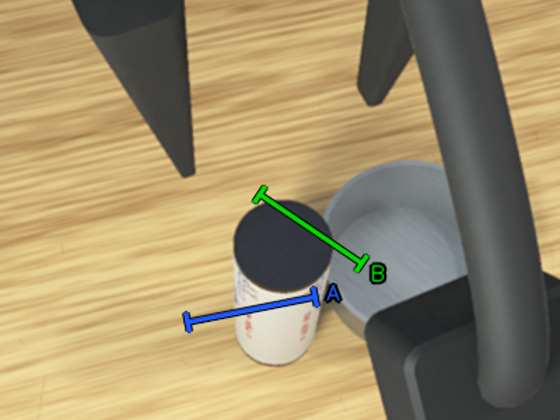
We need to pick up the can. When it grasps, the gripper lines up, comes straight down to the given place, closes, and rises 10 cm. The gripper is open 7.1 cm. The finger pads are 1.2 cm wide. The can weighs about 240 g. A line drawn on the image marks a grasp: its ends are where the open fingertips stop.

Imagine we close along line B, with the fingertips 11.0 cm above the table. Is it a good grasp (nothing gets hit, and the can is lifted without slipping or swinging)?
No
